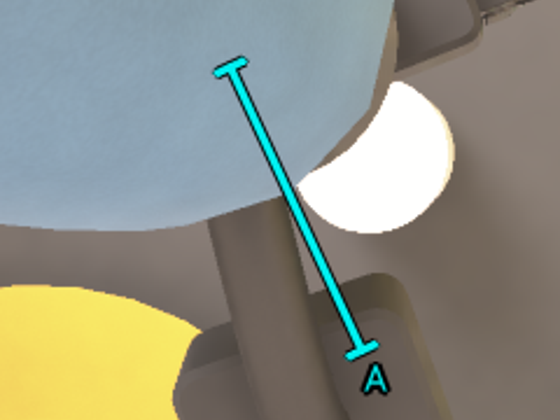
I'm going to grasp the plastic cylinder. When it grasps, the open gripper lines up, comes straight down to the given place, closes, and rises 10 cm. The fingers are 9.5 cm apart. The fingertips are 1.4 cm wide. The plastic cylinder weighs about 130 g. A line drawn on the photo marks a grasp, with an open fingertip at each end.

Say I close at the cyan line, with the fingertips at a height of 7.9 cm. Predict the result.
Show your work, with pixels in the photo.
Open fingertips: (230, 67) and (361, 350)
Way in: clear.
The fingers overlap it by 0.5 cm from their tips.
They meet a corner or a slope.
That's too steep for friction to hold.
Answer: It slips out as the fingers close.
